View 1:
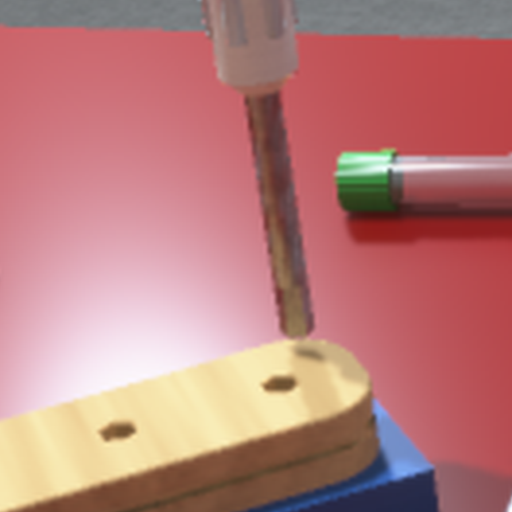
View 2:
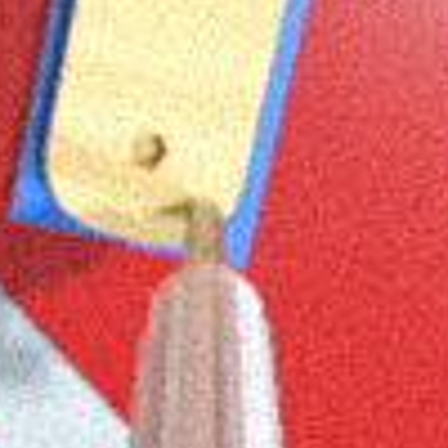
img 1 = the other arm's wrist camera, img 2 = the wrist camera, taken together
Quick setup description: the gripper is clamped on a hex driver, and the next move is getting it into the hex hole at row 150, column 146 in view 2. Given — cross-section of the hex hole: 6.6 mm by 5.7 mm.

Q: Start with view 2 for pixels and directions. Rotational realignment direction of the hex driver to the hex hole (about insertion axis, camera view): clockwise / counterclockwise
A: clockwise
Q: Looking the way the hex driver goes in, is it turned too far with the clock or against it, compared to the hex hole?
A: Against it
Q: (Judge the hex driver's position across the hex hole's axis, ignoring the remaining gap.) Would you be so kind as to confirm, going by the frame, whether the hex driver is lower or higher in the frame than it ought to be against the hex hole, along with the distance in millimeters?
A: Lower, 9.5 mm
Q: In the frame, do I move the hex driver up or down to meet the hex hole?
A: up
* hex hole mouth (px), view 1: (280, 383)
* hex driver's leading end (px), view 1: (298, 332)
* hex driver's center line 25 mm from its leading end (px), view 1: (278, 199)
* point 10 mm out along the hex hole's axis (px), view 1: (271, 330)
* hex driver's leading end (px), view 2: (205, 216)
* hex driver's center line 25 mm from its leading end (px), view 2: (205, 263)
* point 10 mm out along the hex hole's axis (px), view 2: (144, 165)
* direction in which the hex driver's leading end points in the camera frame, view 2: [-0.01, -0.23, 0.97]
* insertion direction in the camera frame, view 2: [-0.01, -0.23, 0.97]
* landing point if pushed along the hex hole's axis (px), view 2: (205, 211)
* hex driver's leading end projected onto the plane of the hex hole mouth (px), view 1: (300, 346)
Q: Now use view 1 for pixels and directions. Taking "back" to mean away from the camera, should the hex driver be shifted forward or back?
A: forward
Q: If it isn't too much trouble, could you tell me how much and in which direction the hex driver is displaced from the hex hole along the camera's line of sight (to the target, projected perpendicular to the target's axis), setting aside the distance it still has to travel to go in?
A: 12.2 mm away from the camera
